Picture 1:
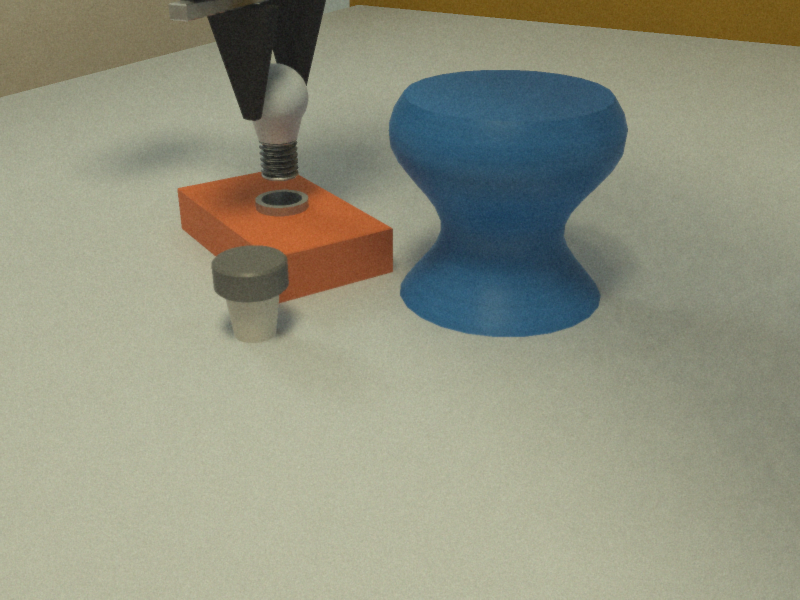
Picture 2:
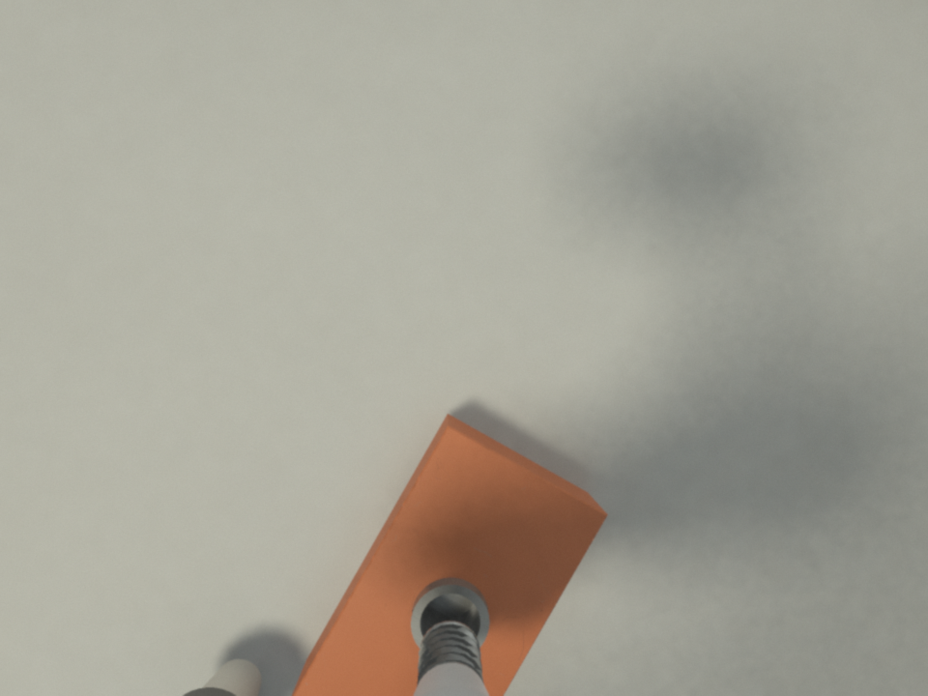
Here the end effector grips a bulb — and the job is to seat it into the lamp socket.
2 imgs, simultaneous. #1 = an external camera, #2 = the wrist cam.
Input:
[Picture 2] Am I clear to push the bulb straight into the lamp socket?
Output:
Yes. It's lined up and straight, so slide it straight in.
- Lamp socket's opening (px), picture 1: (281, 198)
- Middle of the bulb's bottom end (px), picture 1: (280, 175)
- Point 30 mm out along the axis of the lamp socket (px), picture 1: (277, 133)
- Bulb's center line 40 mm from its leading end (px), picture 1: (274, 85)
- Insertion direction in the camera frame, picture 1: [0.00, 0.90, 0.44]
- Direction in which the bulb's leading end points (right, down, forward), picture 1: [0.00, 0.90, 0.45]
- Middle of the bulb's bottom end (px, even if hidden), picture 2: (449, 648)
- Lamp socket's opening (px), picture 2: (450, 623)
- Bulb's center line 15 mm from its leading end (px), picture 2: (450, 690)
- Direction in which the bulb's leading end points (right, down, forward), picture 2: [-0.04, -0.04, 1.00]
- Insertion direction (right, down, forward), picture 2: [-0.04, -0.03, 1.00]
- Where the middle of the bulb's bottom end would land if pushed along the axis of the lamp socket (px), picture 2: (449, 623)
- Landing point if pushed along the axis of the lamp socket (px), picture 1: (281, 198)
